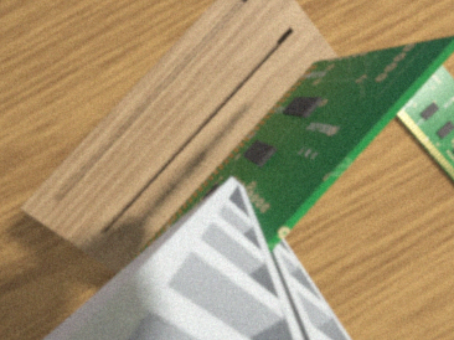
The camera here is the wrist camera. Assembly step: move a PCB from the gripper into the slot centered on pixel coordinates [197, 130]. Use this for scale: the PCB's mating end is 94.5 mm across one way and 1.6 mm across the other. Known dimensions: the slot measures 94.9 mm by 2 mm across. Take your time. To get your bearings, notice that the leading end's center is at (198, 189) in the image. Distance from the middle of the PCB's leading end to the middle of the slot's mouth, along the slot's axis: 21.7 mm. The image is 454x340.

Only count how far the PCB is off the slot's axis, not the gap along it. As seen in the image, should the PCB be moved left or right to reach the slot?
Right

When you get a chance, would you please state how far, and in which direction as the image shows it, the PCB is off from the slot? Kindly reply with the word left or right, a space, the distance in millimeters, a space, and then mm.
left 2.9 mm

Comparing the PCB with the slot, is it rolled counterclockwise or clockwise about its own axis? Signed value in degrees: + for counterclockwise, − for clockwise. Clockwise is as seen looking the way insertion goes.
0

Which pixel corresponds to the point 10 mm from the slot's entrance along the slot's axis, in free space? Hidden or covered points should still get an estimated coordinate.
(202, 133)

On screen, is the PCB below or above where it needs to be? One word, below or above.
below

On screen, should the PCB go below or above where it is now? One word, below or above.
above

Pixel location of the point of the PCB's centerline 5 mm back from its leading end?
(202, 196)

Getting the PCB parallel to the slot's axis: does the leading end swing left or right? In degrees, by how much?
Right, 2 degrees

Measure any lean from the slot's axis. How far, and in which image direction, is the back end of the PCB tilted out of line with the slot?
2° to the right

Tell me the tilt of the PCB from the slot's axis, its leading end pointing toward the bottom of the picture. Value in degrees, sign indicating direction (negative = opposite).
-2

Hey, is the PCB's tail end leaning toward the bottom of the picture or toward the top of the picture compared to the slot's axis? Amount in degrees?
Down, 2 degrees

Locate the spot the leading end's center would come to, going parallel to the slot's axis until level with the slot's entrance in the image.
(189, 172)

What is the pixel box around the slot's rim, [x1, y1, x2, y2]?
[103, 30, 289, 230]
